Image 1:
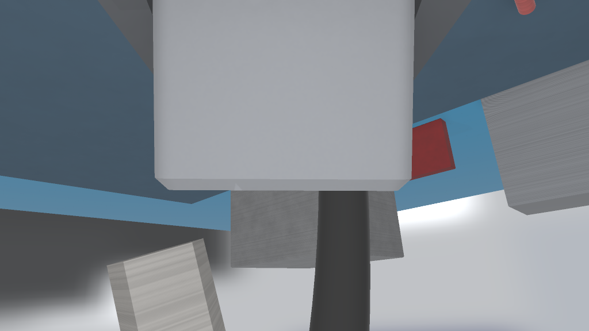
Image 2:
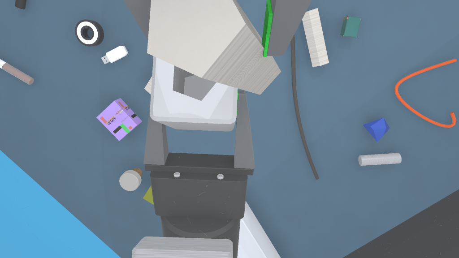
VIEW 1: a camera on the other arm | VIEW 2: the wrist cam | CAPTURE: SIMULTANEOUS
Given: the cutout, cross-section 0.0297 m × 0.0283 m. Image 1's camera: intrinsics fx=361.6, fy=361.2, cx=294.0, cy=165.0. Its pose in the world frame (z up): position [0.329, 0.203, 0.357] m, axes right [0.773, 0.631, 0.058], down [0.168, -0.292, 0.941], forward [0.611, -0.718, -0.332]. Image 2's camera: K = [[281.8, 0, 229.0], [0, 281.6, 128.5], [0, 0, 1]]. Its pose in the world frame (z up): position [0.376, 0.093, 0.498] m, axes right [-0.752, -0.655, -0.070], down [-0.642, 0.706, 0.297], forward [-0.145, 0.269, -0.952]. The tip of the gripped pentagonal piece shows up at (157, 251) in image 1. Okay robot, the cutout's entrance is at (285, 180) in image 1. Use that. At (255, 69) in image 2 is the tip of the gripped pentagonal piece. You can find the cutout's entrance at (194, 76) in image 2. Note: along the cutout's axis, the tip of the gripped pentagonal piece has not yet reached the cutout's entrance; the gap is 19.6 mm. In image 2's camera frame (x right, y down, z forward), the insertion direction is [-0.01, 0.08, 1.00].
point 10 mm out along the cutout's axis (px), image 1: (285, 216)
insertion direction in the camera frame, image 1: [0.00, -1.00, -0.04]
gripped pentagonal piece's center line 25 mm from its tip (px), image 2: (245, 62)
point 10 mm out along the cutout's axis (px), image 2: (192, 71)
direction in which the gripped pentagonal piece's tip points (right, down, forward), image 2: [0.27, -0.07, 0.96]
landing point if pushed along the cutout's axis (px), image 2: (252, 78)
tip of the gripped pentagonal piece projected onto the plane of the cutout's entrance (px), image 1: (157, 179)
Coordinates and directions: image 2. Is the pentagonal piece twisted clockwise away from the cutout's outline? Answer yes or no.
Yes
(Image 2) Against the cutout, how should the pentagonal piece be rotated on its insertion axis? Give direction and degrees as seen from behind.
Anticlockwise 5°
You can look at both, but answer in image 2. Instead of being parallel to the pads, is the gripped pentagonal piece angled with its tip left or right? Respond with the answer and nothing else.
right
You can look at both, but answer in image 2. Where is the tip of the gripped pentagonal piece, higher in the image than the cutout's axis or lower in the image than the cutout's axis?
lower
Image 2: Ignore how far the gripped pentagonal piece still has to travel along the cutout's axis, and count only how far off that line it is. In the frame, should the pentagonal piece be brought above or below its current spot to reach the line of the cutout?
Above
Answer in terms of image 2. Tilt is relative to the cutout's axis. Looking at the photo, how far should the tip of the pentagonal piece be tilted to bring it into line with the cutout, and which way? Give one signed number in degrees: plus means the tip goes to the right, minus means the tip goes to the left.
-16°
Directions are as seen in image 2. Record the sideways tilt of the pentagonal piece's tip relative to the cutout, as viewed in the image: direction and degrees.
Right, 16°
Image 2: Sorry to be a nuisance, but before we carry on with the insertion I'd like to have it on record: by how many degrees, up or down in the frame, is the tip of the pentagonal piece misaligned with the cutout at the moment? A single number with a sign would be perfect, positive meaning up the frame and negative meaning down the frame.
+8°
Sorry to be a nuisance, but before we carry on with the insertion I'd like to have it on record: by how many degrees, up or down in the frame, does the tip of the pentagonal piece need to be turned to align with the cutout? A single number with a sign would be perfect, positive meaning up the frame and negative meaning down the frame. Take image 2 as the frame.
-8°
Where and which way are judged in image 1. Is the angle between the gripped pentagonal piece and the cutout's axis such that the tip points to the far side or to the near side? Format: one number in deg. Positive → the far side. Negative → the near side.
12
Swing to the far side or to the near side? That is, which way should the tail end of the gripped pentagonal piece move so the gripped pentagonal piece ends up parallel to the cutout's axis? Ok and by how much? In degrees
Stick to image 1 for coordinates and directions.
12 degrees to the far side
